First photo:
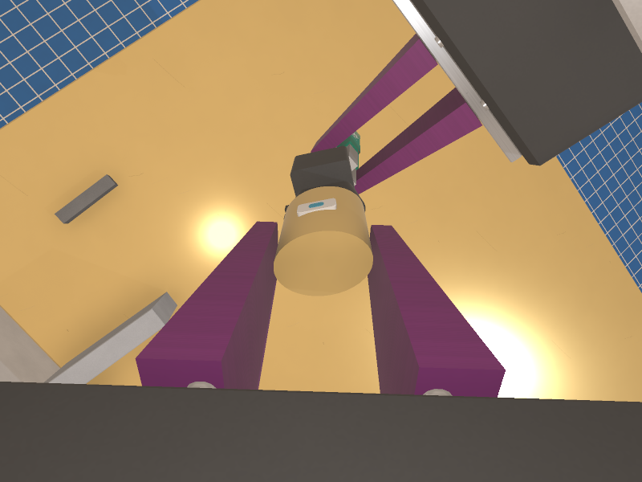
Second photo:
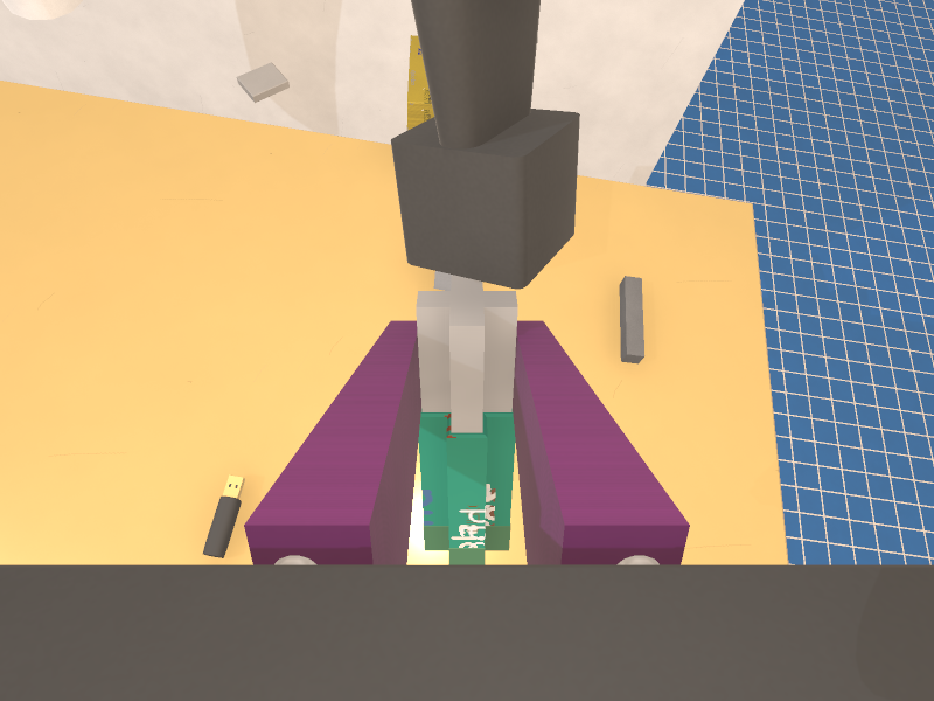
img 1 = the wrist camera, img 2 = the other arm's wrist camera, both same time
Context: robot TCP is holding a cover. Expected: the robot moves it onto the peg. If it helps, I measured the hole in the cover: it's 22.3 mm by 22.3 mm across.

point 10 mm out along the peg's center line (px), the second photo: (467,255)
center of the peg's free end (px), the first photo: (338,174)
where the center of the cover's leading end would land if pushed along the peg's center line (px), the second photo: (491,291)
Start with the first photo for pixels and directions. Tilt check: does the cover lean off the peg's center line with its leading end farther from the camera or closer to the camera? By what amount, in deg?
1 deg closer
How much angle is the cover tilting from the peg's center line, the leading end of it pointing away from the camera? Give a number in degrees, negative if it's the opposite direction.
-1
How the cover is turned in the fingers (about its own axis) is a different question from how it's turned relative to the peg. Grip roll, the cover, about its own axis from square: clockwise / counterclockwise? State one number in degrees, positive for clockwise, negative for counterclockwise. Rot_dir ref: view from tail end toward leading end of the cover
-14
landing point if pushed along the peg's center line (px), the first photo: (326,170)
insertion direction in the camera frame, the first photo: [0.08, -0.43, 0.90]
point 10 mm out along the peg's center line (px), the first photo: (337,179)
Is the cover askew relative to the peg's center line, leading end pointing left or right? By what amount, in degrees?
4 deg left
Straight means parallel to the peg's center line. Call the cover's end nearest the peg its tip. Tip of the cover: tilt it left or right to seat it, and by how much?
Right by 4°
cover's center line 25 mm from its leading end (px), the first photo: (324,194)
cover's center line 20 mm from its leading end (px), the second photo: (488,148)
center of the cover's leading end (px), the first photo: (325,176)
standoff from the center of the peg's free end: 10.0 mm
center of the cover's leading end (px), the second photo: (492,248)
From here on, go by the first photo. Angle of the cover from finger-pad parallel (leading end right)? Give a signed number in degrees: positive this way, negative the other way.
0
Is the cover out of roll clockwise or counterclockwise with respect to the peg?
clockwise
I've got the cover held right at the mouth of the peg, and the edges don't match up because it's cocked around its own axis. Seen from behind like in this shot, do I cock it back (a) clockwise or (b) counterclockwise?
b
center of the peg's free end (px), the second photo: (467,298)
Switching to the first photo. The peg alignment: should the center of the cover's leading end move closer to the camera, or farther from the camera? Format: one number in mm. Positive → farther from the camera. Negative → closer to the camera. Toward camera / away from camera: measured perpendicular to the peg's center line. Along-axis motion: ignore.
+0.8
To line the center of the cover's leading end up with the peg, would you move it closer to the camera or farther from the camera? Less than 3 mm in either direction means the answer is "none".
none
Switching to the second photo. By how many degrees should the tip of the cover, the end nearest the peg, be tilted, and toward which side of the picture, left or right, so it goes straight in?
4° to the left
